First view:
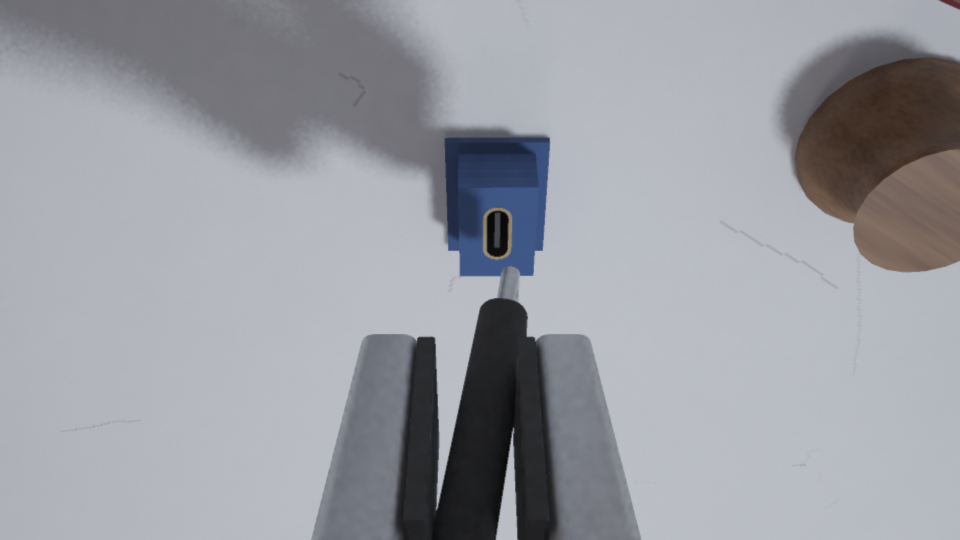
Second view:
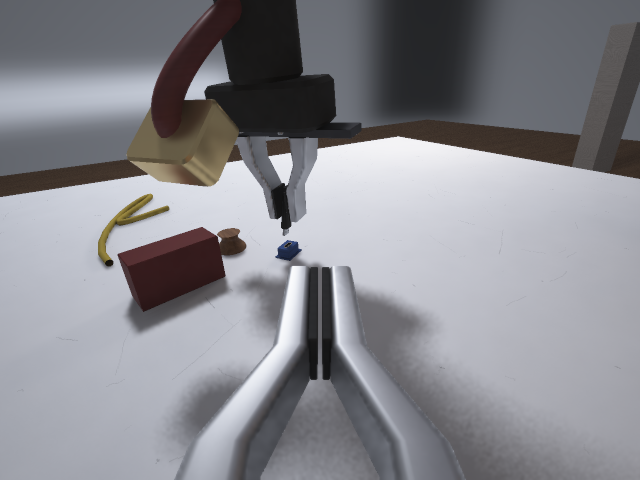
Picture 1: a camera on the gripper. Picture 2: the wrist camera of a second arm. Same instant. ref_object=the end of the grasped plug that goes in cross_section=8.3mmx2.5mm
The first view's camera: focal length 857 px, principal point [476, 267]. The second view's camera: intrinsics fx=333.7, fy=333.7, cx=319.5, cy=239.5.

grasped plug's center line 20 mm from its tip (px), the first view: [489, 403]
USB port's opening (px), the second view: [287, 244]
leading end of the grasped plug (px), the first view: [510, 286]
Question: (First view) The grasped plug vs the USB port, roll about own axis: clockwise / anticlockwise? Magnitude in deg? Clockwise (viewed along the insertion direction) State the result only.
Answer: 0 degrees
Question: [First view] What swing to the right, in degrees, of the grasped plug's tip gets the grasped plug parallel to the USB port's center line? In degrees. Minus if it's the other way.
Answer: -9
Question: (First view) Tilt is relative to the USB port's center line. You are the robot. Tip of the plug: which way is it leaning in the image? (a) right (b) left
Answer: a
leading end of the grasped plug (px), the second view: [285, 234]
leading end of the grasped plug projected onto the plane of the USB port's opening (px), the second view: [286, 244]
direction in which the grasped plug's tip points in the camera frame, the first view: [0.16, -0.69, 0.70]
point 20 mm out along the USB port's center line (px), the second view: [285, 224]
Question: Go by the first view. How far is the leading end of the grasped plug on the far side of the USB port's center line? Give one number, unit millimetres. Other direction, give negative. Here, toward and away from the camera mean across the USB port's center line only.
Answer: 1.0
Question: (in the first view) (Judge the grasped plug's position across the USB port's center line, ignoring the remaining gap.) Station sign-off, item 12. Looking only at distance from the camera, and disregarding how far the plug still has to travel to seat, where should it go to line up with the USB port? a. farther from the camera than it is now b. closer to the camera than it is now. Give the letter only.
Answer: b
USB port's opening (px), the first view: [497, 234]
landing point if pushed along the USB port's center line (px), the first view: [508, 238]
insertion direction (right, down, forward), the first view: [0.00, -0.68, 0.73]
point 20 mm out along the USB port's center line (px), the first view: [500, 335]
